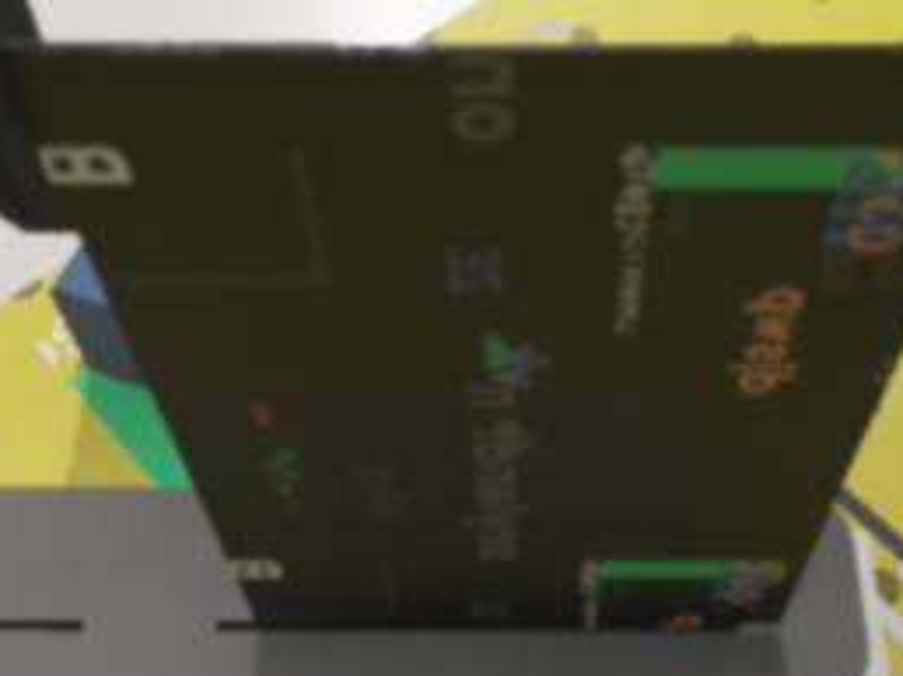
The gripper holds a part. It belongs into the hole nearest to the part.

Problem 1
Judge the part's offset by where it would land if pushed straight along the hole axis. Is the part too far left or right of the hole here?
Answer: right

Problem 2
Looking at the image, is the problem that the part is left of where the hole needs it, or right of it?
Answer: It's right of it.
